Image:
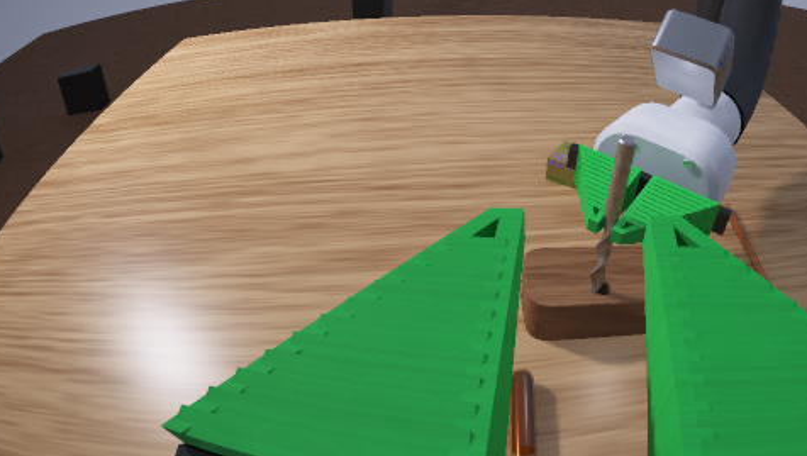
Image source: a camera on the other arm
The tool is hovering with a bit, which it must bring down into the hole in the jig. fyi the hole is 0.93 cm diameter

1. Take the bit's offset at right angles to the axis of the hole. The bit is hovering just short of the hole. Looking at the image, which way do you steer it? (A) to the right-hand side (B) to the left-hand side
A

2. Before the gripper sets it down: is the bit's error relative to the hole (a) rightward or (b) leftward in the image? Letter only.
b

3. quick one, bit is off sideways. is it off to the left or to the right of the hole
to the left
